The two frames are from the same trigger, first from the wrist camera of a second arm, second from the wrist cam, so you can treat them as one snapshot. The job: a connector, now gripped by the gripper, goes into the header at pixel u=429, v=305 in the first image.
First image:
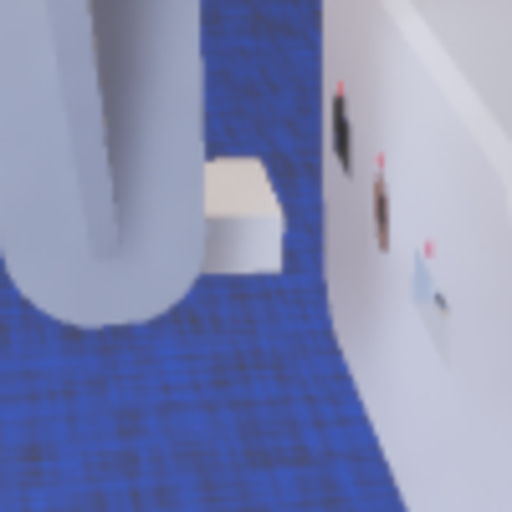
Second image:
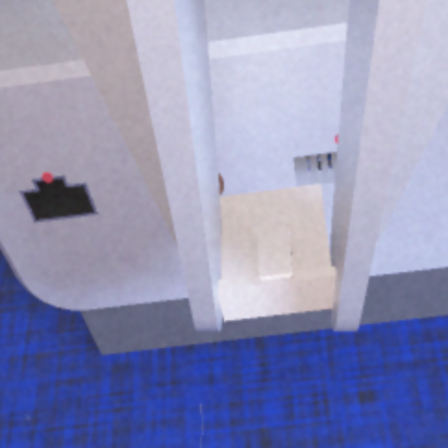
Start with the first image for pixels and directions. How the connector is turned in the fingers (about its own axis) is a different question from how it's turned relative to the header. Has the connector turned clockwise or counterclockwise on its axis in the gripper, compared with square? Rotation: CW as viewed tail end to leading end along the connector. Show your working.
Across its leading end, its midline runs from [271, 242] to [272, 186]
Square in the fingers, that would run from [270, 240] to [272, 187]
So it's rolled about 7° counterclockwise
=> Counterclockwise
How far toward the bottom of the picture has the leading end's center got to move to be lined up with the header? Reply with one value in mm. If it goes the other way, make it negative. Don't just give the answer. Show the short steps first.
Leading end at [271, 214], header at [429, 305]
Gap along the axis ≈ 15.0 mm
Pushed straight in, it lands at [406, 205]
Its miss has a component of 100.6 px toward the top of the picture
Scale that way ≈ 9.24 px/mm
Offset = 100.6 / 9.24 = 10.9 mm
=> 10.9
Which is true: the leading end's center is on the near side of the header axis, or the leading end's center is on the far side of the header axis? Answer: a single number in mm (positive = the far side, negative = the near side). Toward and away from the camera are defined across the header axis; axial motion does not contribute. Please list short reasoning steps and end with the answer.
The first image: leading end at [271, 214], header at [429, 305]
The second image: leading end at [272, 204], header at [341, 166]
Let g be the gap along the axis, d the offset away from the first image's camera, and s the offset downward in the first image
s ≈ -10.9 mm
In the first image it looks 16.6 mm out along the axis: 0.98 g + 0.2 d = 16.6
In the second image it looks -12.6 mm across the axis (right is positive): -0.95 d + 0.3 s = -12.6
Solving: g = 14.9 mm, d = 9.8 mm
=> 9.8
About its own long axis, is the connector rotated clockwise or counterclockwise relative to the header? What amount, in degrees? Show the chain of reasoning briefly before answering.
Across its leading end, its midline runs from [271, 242] to [272, 186]
Matched to the header, that would run from [271, 242] to [272, 186]
So it's rolled about 0°
=> 0°
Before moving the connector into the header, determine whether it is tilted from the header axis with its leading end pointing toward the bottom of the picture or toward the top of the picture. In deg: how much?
Down, 2°
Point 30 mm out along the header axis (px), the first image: [148, 325]
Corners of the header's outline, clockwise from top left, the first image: [413, 243], [448, 307], [446, 369], [412, 302]
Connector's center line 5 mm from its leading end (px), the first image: [226, 215]
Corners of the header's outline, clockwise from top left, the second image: [293, 157], [388, 144], [387, 175], [296, 187]
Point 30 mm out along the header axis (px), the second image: [360, 284]
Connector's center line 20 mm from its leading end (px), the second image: [278, 287]
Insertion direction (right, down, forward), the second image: [-0.06, -0.84, 0.54]
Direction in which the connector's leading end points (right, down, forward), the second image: [-0.05, -0.82, 0.58]
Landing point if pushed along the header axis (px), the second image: [267, 148]
